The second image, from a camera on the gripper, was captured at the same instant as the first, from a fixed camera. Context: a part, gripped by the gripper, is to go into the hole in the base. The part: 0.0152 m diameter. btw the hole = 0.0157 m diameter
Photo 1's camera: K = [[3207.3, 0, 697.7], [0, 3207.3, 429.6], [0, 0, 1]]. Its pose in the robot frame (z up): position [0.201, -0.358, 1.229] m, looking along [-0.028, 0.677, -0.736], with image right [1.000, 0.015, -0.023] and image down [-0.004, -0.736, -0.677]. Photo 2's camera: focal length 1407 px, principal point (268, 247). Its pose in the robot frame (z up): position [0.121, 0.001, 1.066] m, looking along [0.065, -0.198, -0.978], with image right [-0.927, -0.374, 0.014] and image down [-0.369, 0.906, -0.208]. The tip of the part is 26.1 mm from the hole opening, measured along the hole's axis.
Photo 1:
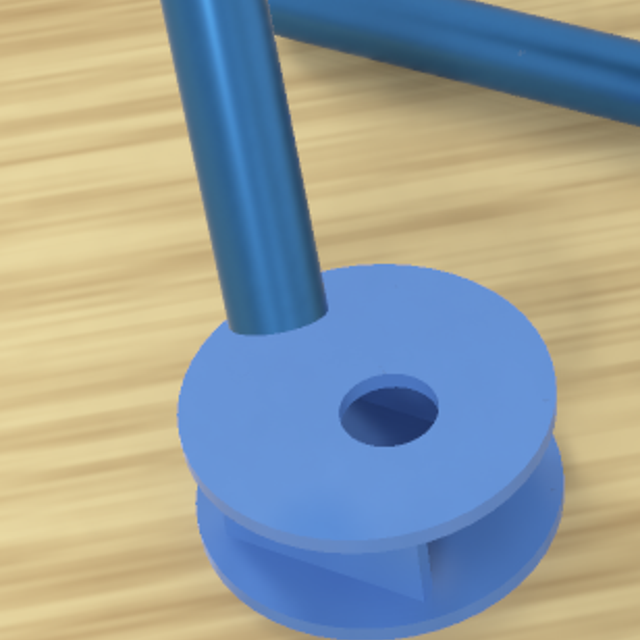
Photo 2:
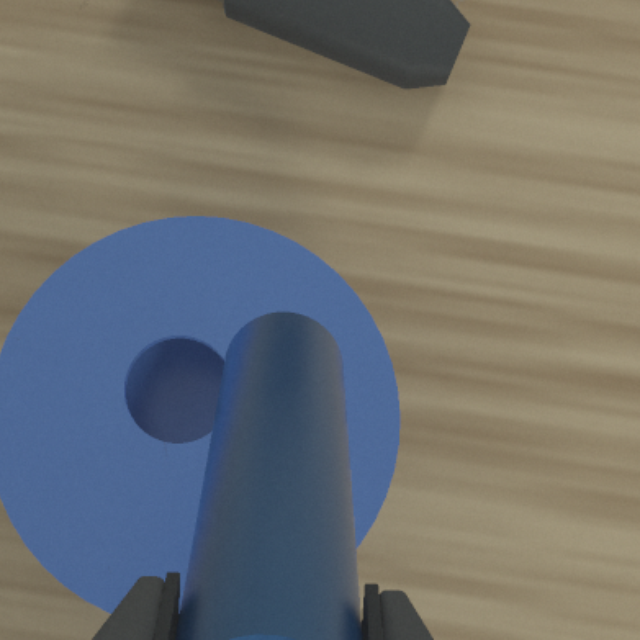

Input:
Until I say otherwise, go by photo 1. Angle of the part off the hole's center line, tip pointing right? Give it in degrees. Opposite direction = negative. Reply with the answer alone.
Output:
2
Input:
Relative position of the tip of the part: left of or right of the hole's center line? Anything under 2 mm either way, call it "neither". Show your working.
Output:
Tip at (278, 317), hole at (388, 409)
Gap along the axis ≈ 26.1 mm
Pushed straight in, it lands at (298, 434)
Its miss has a component of 92.9 px left
Scale that way ≈ 6.43 px/mm
Offset = 92.9 / 6.43 = 14.4 mm
Answer: Left
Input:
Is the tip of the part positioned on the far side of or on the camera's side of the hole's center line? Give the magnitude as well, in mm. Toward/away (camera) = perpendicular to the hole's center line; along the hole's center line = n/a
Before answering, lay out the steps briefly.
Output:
Tip at (278, 317), hole at (388, 409)
Gap along the axis ≈ 26.1 mm
Pushed straight in, it lands at (298, 434)
Its miss has a component of 11.1 px towards the camera
Scale that way ≈ 4.65 px/mm
Offset = 11.1 / 4.65 = 2.4 mm
Answer: Camera's side, 2.4 mm
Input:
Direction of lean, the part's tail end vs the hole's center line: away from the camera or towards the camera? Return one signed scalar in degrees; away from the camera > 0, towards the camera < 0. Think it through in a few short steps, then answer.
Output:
If it were straight, the part would be seen about 45° from end-on
It's seen about 72° from end-on
Its tail end leans 72 - 45 = 27° away from the camera, so its tip points towards the camera
Answer: 27
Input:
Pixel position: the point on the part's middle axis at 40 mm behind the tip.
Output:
(226, 60)
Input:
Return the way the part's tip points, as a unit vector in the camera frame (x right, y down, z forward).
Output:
[0.14, 0.92, 0.36]
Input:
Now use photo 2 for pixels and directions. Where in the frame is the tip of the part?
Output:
(283, 368)
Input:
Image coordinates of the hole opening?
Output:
(178, 388)
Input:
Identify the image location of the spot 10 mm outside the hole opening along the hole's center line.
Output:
(174, 381)
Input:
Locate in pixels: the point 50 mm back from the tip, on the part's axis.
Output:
(274, 549)
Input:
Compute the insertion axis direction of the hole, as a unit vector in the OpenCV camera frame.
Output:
[-0.01, 0.21, 0.98]
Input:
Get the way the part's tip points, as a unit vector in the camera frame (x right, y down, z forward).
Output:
[0.03, -0.25, 0.97]
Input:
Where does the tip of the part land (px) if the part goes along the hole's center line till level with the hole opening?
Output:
(279, 390)
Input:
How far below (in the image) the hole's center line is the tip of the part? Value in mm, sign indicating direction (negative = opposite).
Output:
0.3
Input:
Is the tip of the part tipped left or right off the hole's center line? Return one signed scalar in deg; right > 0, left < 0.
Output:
2
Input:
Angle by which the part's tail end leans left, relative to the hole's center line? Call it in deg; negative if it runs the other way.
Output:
2
